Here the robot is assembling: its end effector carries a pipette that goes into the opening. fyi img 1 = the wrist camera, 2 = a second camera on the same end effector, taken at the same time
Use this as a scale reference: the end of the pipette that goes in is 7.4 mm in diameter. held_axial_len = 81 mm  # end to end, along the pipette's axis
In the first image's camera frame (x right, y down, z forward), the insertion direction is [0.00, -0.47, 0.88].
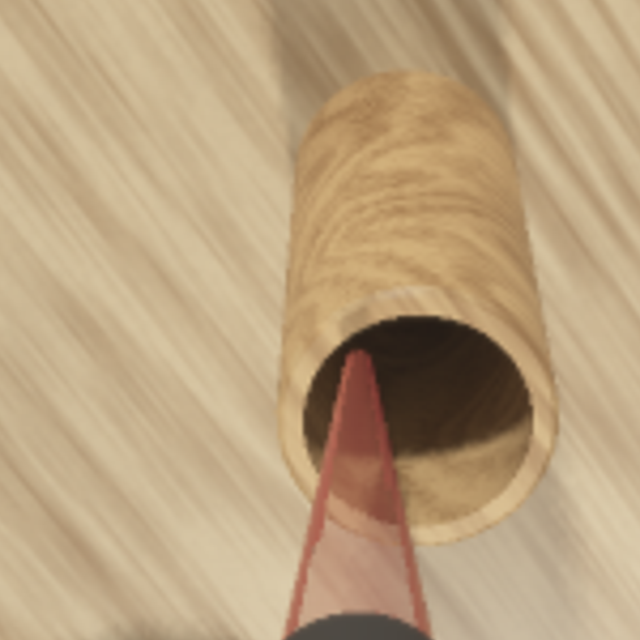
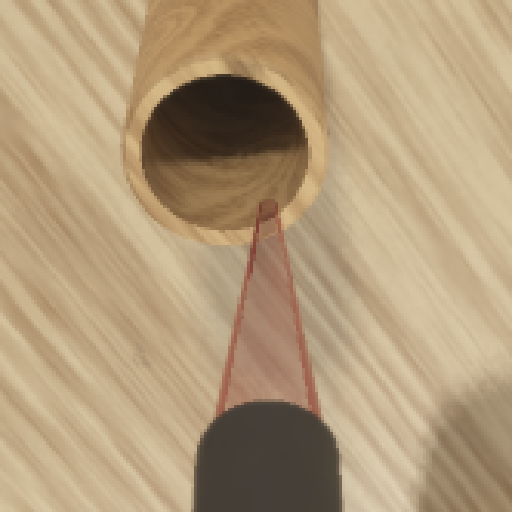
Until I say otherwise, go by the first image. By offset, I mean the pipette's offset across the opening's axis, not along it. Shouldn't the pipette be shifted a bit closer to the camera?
No
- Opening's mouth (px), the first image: (418, 423)
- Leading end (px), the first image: (358, 363)
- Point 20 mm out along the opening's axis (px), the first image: (426, 582)
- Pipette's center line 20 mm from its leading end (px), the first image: (358, 517)
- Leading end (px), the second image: (268, 207)
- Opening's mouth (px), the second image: (224, 154)
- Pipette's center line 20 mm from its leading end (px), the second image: (268, 323)
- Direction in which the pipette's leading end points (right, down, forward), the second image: [0.00, -0.47, 0.88]
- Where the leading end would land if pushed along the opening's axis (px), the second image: (268, 202)
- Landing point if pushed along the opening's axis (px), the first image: (358, 355)
